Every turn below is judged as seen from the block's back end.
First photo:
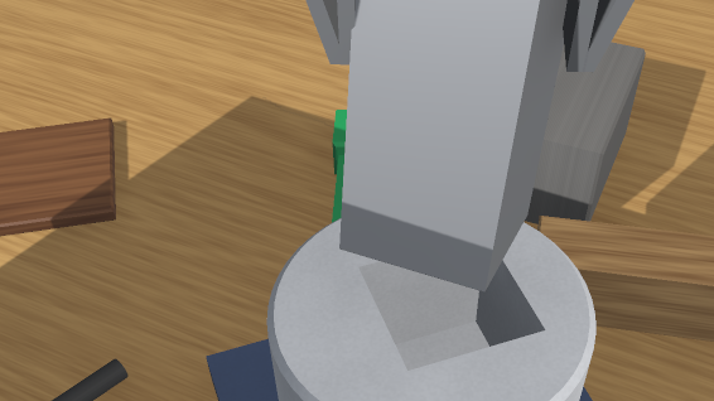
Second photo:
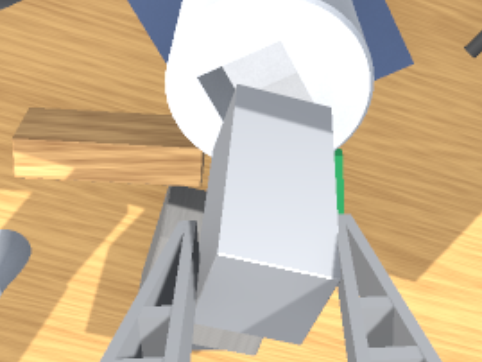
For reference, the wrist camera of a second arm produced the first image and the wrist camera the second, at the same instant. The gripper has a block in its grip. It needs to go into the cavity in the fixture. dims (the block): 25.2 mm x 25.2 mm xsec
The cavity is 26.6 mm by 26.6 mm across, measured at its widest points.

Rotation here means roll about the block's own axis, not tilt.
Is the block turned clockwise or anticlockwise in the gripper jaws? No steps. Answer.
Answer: Clockwise
